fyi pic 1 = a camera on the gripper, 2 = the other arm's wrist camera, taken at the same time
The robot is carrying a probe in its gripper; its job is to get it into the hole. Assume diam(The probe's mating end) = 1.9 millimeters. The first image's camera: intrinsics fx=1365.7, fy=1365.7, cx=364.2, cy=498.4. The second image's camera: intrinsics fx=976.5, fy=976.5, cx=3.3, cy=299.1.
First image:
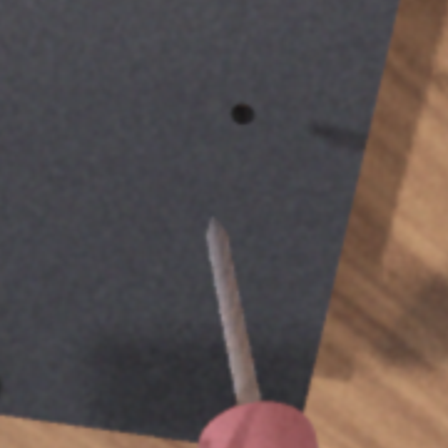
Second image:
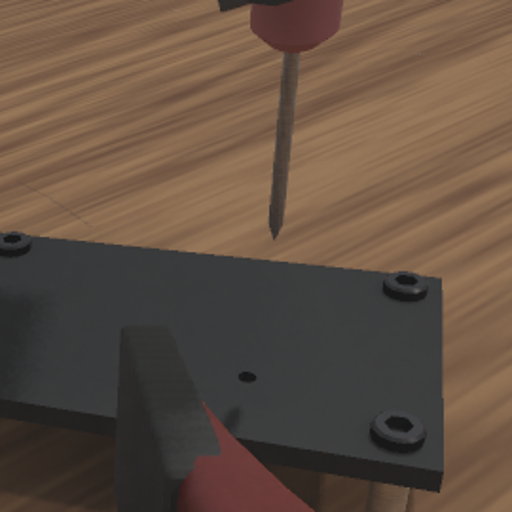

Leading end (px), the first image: (213, 217)
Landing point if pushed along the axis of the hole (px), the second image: (264, 372)
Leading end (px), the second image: (274, 239)
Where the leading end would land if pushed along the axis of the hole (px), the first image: (229, 94)
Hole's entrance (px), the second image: (247, 377)
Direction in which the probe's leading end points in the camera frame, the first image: [-0.19, -0.74, 0.65]

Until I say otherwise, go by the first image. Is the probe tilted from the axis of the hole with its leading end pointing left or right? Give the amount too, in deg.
11 deg left

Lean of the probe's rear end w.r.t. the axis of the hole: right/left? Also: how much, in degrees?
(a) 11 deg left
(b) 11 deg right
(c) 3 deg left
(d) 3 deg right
b
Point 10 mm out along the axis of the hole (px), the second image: (251, 317)
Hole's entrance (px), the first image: (242, 114)
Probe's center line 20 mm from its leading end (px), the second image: (286, 107)
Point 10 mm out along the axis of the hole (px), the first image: (236, 168)

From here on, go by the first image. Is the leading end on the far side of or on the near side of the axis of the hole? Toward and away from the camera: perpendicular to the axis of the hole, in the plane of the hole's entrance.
Near side

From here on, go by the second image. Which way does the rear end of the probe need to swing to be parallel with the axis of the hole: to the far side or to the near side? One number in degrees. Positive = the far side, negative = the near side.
11

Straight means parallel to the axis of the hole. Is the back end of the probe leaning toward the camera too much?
Yes
